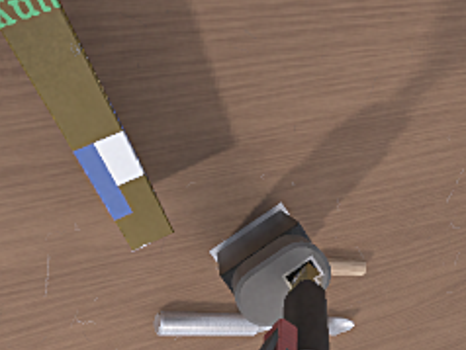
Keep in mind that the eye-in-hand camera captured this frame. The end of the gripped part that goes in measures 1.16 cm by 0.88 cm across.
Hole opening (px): (302, 275)
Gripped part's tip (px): (305, 278)
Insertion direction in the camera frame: [-0.18, -0.20, 0.96]
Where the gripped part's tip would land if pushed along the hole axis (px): (302, 275)
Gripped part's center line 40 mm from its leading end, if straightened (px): (331, 308)

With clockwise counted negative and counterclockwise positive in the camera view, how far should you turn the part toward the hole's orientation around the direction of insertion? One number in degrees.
-20°

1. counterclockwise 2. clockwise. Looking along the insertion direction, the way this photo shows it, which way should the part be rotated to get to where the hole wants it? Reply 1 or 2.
2

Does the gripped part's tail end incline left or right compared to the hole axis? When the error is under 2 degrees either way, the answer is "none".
Left

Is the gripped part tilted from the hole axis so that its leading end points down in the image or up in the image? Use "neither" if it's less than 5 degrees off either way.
Up
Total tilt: 18 degrees
